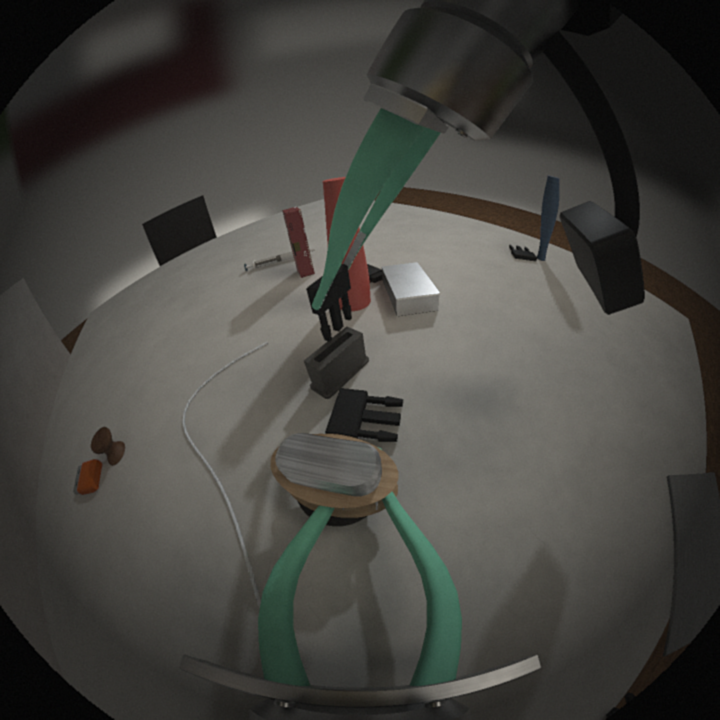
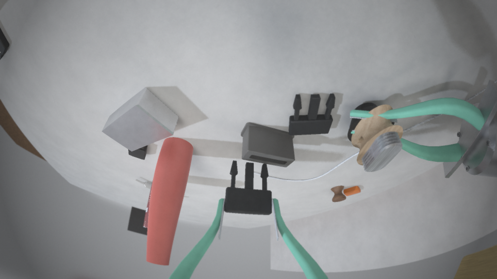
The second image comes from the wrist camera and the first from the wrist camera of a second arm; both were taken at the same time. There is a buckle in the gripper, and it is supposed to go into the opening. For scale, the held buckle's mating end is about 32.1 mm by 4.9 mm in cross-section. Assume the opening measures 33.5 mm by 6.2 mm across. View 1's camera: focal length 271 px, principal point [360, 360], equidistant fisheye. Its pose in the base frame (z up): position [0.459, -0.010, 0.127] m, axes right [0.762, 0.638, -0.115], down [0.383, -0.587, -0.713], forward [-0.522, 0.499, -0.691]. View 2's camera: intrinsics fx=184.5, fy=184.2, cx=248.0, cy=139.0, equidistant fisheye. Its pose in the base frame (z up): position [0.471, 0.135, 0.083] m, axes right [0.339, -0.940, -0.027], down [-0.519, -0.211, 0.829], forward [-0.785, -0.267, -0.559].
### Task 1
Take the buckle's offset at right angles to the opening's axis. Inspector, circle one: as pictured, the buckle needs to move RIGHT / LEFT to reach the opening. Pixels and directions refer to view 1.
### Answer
Left
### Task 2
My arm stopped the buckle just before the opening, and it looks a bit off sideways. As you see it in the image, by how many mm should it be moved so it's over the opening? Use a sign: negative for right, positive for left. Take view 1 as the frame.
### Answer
+5.8 mm
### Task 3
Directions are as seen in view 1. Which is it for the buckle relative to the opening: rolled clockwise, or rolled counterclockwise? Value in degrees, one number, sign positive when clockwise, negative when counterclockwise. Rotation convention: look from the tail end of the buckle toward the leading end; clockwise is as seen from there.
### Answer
-9
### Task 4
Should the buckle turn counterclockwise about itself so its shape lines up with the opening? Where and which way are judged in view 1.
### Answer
No
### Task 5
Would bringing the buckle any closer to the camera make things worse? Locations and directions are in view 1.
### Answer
No
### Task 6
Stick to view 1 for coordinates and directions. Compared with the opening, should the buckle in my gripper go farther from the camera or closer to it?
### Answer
It should go closer to the camera.
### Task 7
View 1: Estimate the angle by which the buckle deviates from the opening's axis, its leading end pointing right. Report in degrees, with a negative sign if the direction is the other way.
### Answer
0
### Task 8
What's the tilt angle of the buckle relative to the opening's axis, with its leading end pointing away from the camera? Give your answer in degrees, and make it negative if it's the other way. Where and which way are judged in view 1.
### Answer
0
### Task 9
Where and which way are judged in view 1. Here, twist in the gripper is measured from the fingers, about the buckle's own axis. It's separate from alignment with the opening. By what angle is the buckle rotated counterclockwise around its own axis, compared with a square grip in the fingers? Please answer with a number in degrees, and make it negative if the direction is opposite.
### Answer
-11
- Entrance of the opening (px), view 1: [333, 346]
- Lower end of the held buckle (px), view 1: [338, 328]
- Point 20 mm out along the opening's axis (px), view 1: [328, 322]
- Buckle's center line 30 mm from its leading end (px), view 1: [331, 292]
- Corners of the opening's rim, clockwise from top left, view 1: [313, 359], [347, 331], [353, 334], [319, 362]
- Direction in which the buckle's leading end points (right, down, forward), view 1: [0.11, 0.71, 0.69]
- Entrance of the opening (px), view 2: [268, 160]
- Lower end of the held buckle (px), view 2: [249, 163]
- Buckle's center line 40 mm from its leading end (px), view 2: [248, 210]
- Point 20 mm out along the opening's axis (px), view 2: [269, 182]
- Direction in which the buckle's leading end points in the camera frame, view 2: [0.03, -0.83, 0.56]
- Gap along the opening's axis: 2.0 mm
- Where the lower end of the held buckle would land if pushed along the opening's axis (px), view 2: [249, 161]
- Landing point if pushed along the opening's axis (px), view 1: [339, 331]
